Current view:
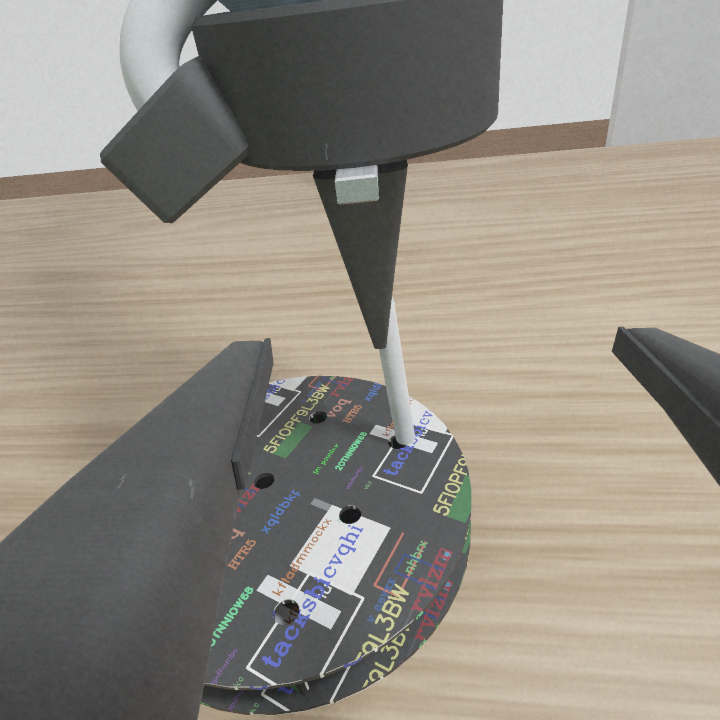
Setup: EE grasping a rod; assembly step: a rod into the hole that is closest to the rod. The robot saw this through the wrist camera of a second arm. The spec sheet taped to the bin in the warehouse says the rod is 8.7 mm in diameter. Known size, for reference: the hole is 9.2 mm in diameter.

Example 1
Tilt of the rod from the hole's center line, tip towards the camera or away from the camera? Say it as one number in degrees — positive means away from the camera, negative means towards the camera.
5
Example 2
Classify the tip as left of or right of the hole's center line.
right
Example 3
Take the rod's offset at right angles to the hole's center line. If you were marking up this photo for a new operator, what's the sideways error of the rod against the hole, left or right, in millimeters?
Right, 3.7 mm
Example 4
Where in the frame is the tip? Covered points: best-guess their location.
(405, 437)
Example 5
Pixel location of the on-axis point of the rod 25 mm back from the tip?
(398, 399)
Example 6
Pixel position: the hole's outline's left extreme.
(387, 442)
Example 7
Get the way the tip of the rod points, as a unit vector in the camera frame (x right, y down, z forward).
[0.17, 0.74, 0.65]
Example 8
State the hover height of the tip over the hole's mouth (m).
0.0023
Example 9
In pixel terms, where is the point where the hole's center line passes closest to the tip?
(397, 438)
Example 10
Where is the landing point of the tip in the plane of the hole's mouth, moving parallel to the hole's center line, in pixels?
(405, 440)
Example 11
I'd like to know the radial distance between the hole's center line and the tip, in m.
0.0037
